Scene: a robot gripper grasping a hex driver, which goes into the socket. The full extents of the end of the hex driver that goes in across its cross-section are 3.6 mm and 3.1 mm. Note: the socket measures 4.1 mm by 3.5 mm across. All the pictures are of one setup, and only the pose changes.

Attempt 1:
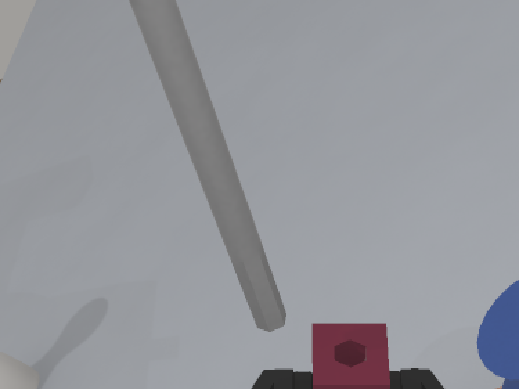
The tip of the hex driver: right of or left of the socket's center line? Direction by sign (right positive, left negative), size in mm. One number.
-8.6

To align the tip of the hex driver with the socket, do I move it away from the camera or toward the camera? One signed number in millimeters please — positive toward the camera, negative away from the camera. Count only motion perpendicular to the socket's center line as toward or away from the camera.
0.7

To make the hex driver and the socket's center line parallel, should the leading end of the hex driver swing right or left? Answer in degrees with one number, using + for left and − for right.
14
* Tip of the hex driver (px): x=272, y=322

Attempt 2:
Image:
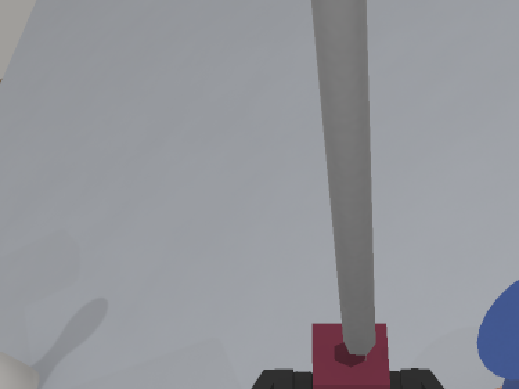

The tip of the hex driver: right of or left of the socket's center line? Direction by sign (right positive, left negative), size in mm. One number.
1.0

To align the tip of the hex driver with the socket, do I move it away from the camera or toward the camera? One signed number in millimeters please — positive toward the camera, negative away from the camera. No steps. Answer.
0.0

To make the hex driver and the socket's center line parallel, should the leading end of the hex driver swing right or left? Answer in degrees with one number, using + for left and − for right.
3
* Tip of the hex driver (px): x=359, y=343

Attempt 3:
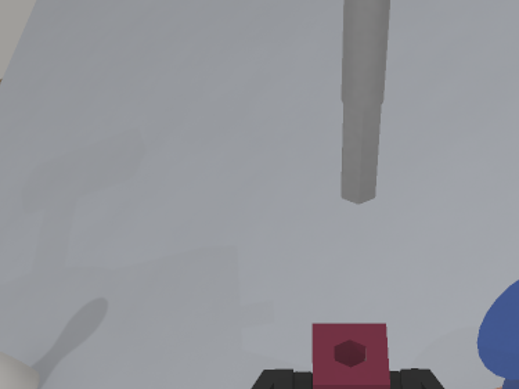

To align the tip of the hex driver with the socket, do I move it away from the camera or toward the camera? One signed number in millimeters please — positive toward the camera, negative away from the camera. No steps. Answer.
-0.2

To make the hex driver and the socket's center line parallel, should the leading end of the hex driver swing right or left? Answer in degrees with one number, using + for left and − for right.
0
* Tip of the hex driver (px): x=358, y=193

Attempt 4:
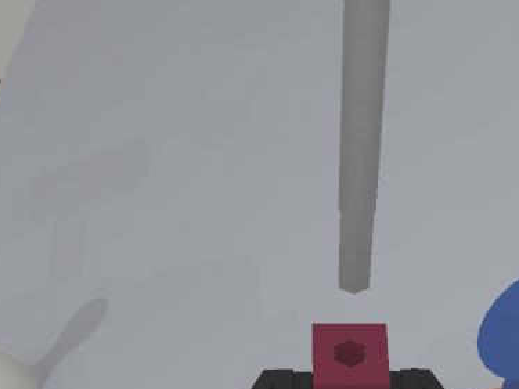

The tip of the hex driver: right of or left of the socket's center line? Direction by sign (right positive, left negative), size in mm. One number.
0.0

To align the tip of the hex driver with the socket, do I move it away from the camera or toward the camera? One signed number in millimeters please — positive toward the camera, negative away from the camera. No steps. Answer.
0.0

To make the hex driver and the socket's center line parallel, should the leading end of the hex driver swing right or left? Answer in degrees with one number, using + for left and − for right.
0
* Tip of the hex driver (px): x=353, y=283

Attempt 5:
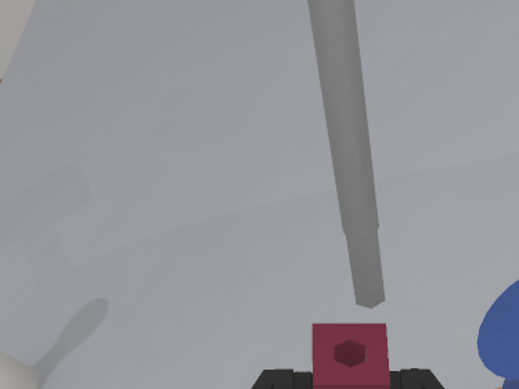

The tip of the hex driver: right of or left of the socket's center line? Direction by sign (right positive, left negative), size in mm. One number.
1.8

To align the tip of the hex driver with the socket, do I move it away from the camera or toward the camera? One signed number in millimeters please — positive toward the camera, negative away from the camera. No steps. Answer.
0.9

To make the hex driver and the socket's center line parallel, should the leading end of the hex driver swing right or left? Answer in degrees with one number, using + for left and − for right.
8
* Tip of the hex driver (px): x=370, y=297

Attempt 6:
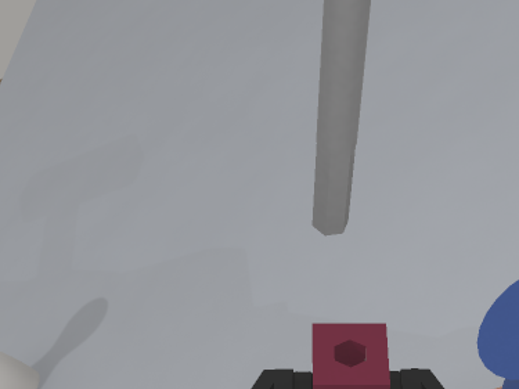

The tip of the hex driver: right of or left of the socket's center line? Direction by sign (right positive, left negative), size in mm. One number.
-2.5

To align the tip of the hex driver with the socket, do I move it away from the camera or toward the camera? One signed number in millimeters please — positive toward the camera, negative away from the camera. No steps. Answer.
0.0

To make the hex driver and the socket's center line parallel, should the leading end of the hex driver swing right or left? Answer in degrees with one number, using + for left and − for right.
-3
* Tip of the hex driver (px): x=330, y=224

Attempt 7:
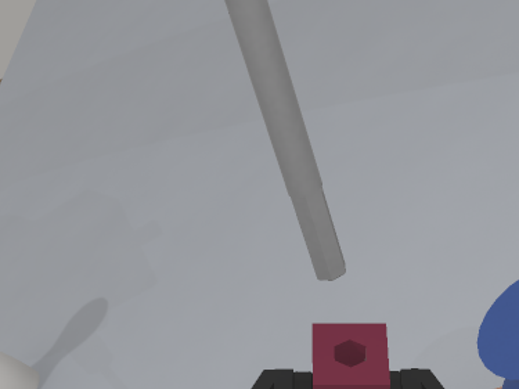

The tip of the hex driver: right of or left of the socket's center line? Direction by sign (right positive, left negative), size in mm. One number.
-2.3

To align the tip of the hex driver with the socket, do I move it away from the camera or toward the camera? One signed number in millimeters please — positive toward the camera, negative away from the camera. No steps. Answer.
2.8

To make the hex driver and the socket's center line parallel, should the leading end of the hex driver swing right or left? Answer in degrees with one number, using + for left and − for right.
16
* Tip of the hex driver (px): x=332, y=273

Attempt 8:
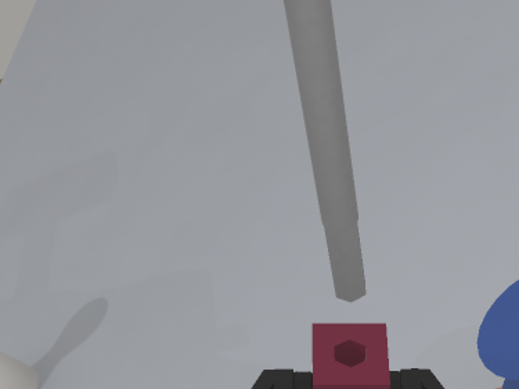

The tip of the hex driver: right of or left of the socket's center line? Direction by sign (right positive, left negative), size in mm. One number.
-0.2

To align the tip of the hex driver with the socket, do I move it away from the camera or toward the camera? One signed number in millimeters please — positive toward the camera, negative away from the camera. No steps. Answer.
0.0

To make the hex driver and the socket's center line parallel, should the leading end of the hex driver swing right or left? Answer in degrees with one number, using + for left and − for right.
8
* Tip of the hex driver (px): x=351, y=291
